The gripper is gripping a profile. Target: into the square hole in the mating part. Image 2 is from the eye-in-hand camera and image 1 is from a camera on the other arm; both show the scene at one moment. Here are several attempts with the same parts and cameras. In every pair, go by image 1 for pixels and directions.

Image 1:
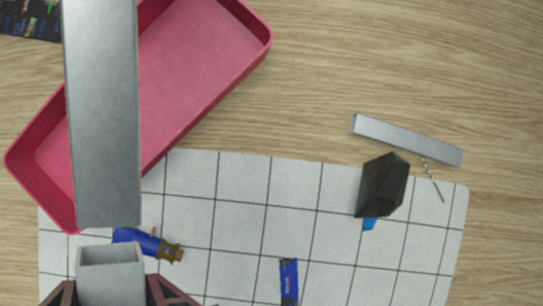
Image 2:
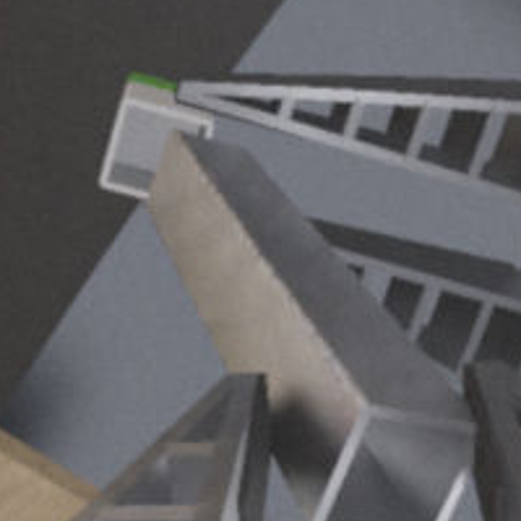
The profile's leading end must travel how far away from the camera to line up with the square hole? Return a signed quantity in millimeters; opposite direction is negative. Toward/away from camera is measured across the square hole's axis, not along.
+9.9
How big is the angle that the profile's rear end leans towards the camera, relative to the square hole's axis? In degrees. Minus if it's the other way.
+12
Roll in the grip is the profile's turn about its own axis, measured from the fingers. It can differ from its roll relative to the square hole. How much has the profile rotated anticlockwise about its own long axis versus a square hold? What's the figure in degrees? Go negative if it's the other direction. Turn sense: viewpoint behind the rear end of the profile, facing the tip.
-26
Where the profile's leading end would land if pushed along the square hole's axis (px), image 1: (113, 263)

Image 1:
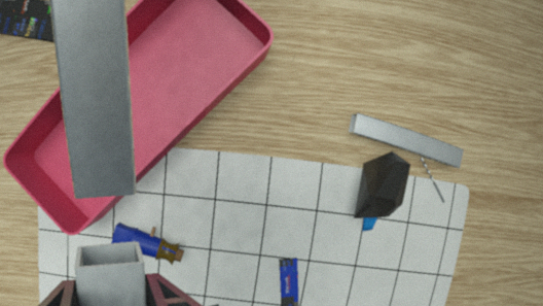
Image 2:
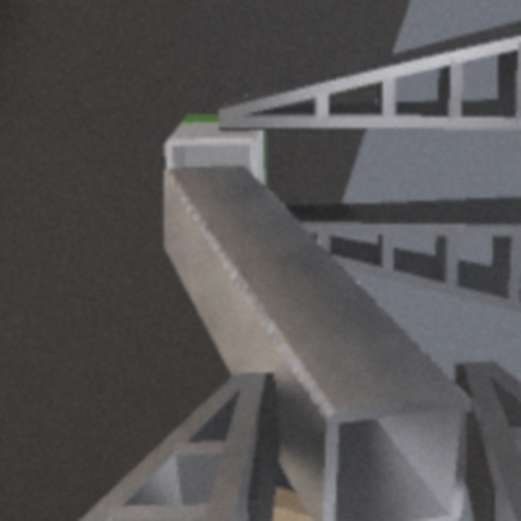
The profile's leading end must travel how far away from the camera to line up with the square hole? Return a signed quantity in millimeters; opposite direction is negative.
+1.7
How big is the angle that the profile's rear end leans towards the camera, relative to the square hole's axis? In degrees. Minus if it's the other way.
+19
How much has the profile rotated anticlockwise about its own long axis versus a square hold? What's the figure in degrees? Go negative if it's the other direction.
-6
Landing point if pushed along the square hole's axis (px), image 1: (111, 255)
